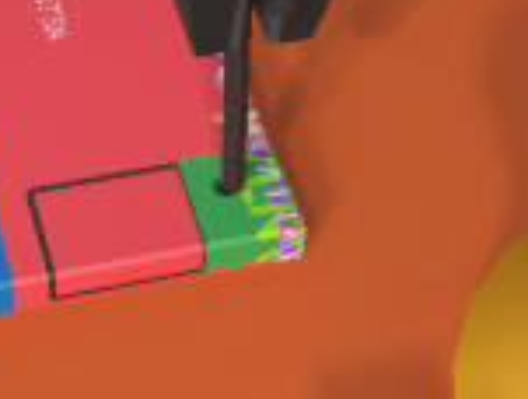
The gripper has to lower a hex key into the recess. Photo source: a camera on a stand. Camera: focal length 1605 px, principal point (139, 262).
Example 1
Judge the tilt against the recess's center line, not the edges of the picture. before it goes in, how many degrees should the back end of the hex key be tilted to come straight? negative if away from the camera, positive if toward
+5°
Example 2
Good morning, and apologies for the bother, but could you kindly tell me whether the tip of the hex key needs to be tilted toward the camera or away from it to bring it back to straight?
Away
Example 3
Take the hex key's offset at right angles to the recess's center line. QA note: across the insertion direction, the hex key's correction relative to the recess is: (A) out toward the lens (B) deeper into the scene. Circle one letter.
B
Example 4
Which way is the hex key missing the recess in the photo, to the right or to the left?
It's missing it to the right.
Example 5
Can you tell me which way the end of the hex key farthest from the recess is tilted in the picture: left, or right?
Left
